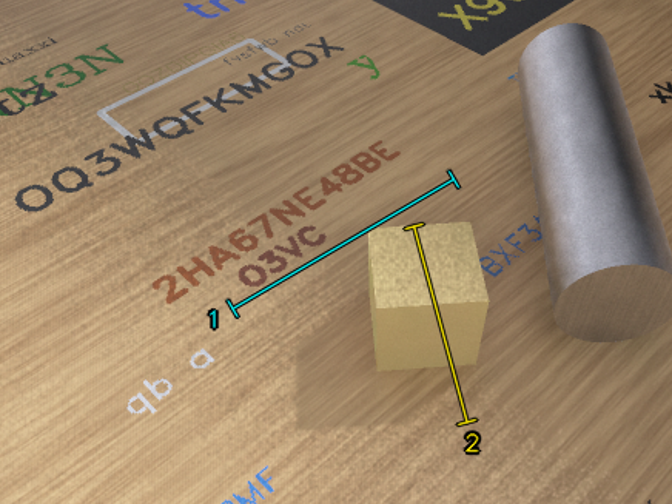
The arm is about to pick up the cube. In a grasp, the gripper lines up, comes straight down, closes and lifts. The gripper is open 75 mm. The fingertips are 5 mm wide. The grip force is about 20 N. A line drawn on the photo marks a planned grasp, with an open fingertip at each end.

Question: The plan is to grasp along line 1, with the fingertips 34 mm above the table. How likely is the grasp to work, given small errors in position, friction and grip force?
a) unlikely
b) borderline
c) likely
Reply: a
